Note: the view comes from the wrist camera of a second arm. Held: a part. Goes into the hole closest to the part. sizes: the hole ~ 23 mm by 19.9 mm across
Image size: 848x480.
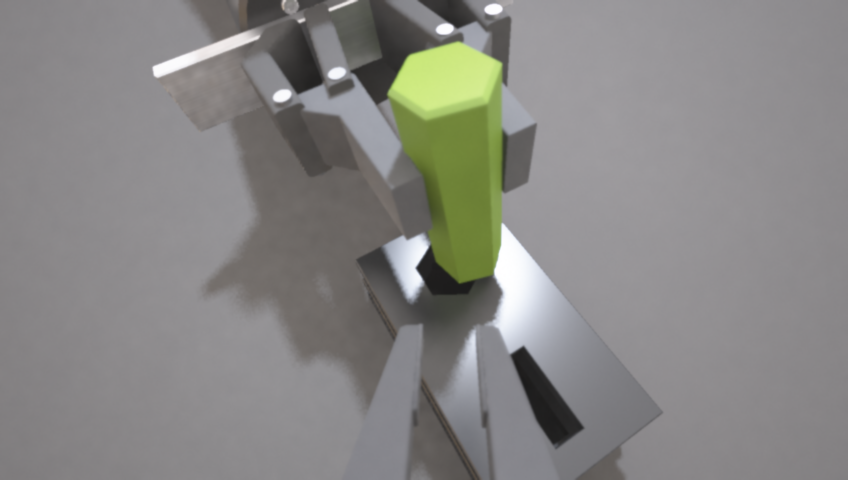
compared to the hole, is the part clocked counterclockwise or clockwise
counterclockwise
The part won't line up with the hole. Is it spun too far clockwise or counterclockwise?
It's spun 10° too far counterclockwise.
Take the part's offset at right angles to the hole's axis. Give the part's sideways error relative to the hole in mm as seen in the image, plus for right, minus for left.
+6.4 mm
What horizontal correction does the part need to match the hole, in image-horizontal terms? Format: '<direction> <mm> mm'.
left 6.4 mm
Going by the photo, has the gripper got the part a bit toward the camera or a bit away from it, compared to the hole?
A bit away from the camera, 4.7 mm.
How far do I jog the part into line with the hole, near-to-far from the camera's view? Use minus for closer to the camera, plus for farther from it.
-4.7 mm
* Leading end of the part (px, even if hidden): (469, 254)
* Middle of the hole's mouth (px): (449, 267)
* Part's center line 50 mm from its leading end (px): (454, 149)
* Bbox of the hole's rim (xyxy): [416, 241, 481, 295]
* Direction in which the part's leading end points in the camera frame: [0.16, 0.52, 0.84]
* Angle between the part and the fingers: 89°
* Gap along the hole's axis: 1.4 mm
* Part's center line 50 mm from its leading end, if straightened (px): (482, 149)
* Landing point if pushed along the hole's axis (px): (469, 256)
